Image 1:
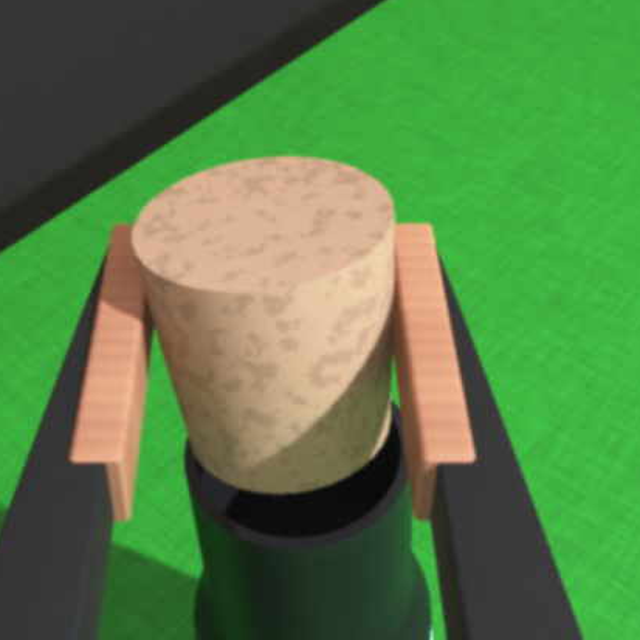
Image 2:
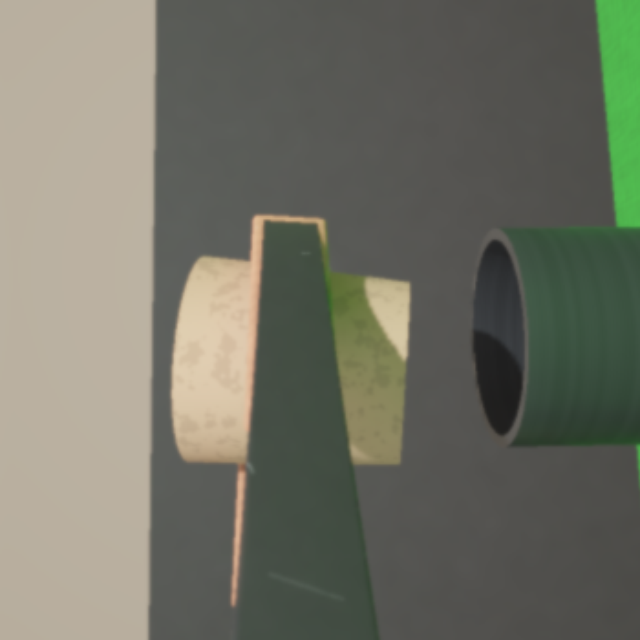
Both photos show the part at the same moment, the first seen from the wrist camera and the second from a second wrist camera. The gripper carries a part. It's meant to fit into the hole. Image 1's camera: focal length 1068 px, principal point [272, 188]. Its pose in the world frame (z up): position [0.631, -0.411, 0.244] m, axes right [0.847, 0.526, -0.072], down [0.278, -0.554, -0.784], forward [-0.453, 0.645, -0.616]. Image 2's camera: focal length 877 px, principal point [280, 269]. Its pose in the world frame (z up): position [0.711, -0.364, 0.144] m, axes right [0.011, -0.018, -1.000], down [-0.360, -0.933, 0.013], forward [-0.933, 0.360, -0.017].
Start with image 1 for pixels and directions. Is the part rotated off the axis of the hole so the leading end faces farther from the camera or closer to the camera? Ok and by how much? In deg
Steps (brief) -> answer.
If it were straight, the part would be seen about 40° from end-on
It's seen about 49° from end-on
Its back end leans 49 - 40 = 9° farther from the camera, so its leading end points closer to the camera
=> 9 deg closer
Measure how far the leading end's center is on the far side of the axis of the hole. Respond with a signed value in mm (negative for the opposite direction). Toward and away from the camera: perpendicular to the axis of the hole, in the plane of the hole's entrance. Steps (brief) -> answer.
Image 1: leading end at [288, 419], hole at [297, 447]
Image 2: leading end at [404, 372], hole at [496, 336]
Let g be the gap along the axis, d the offset away from image 1's camera, and s the offset to the right in image 1
s ≈ -0.9 mm
In image 1 it looks 4.1 mm out along the axis: 0.62 g + 0.79 d = 4.1
In image 2 it looks 14.6 mm out along the axis: 0.97 g + 0.2 d - 0.16 s = 14.6
Solving: g = 16.5 mm, d = -7.8 mm
=> -7.8
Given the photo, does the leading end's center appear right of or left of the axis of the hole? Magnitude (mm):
0.9 mm left
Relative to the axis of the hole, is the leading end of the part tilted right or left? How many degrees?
2 deg right
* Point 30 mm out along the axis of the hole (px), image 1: [285, 315]
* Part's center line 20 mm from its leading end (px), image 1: [274, 306]
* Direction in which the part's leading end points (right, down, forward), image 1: [0.11, 0.87, 0.48]
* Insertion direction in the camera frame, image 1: [0.07, 0.78, 0.62]
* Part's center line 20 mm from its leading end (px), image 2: [283, 363]
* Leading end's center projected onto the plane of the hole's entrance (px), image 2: [506, 371]
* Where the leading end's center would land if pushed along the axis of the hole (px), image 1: [295, 489]
